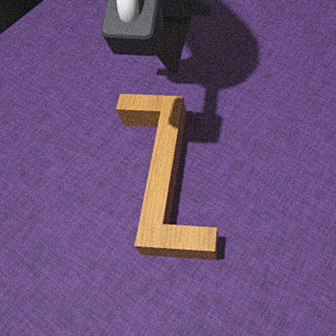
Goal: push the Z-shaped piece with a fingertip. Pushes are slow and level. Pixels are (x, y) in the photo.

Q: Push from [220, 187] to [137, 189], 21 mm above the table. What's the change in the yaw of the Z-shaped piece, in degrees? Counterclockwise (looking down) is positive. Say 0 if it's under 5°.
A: -19
